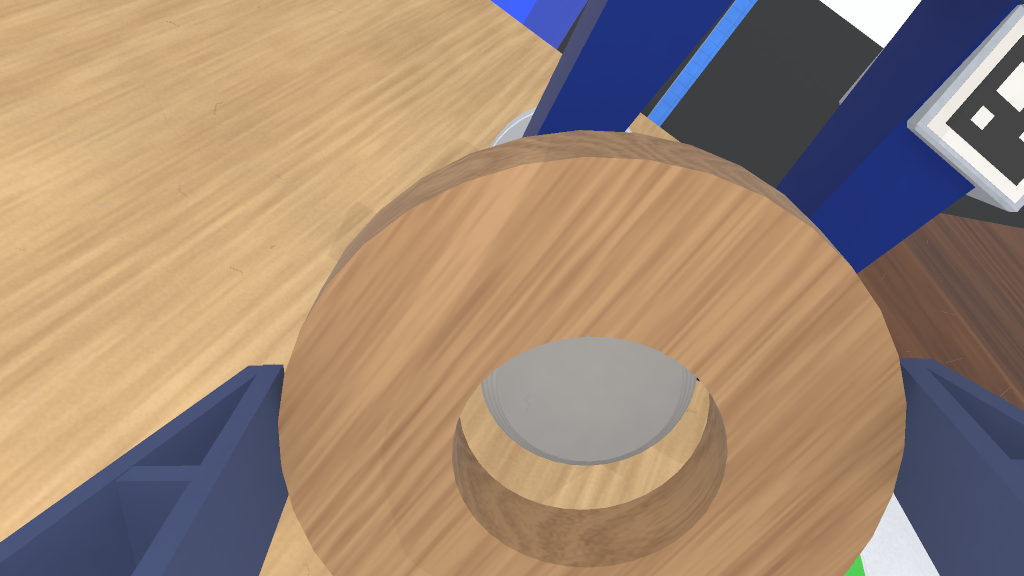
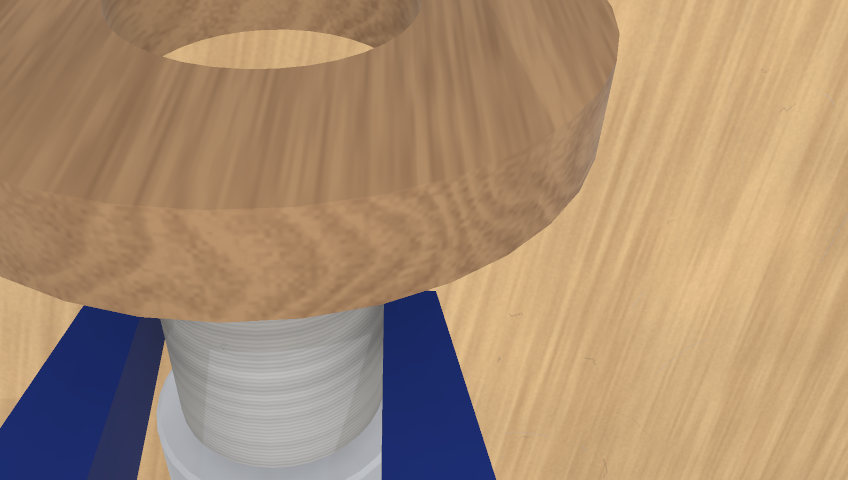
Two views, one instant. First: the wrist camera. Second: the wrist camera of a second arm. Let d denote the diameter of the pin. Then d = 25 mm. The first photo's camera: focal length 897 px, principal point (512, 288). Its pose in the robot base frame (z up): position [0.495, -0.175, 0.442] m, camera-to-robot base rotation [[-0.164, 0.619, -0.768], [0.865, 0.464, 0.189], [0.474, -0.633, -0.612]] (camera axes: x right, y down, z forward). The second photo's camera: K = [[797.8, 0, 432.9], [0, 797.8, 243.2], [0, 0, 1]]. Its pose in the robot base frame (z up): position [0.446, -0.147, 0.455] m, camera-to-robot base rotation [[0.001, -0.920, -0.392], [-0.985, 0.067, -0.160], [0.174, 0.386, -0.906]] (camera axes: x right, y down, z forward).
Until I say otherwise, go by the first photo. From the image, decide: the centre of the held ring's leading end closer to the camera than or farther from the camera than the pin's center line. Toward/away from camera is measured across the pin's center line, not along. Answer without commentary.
closer

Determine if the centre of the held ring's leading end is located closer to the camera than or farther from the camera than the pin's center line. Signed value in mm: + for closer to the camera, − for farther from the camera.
1.8

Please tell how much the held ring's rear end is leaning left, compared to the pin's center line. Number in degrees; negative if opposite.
0
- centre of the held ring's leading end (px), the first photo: (583, 407)
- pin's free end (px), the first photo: (589, 383)
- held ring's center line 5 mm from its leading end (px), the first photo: (586, 434)
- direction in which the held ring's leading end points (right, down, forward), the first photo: [0.02, -0.40, 0.91]
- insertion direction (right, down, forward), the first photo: [0.02, -0.40, 0.91]
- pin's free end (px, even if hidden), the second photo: (261, 159)
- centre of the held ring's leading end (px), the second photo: (274, 92)
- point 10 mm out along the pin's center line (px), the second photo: (251, 67)
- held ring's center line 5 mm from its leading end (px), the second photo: (269, 41)
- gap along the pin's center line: 7.8 mm
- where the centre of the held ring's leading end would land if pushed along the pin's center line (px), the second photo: (280, 163)
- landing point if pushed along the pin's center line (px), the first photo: (579, 371)

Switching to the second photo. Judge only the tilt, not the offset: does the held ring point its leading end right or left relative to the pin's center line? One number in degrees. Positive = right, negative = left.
0
